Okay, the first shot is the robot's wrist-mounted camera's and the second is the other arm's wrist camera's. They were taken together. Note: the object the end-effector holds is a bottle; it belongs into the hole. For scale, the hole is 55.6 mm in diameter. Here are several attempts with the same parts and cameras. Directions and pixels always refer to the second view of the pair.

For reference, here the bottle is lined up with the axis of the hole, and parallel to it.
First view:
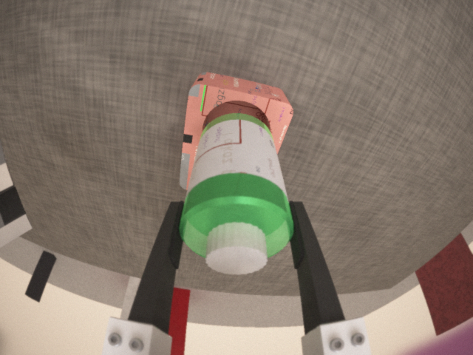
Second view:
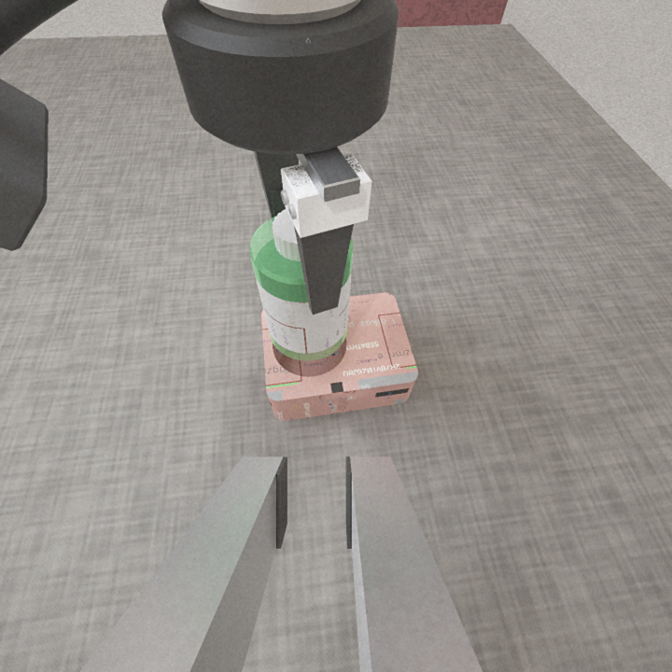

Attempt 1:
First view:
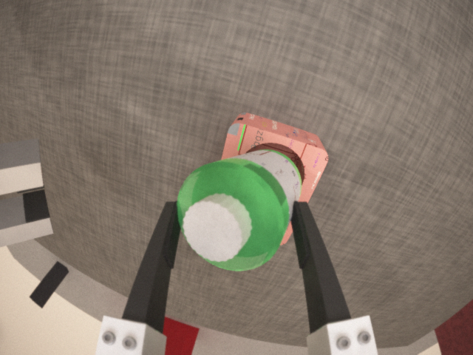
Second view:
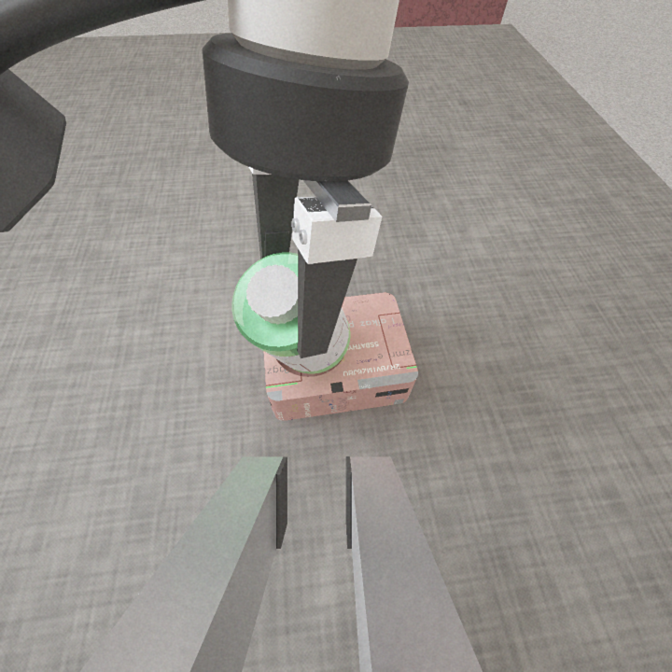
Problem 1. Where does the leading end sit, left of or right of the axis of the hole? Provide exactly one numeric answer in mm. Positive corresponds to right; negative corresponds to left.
3
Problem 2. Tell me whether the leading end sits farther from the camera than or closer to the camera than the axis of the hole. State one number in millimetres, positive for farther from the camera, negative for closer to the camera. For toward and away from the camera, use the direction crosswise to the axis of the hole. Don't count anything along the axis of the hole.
-2
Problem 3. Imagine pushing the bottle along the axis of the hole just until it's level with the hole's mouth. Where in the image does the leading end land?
(314, 344)
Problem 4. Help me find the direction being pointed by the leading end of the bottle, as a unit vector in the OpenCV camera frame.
[0.15, 0.24, 0.96]
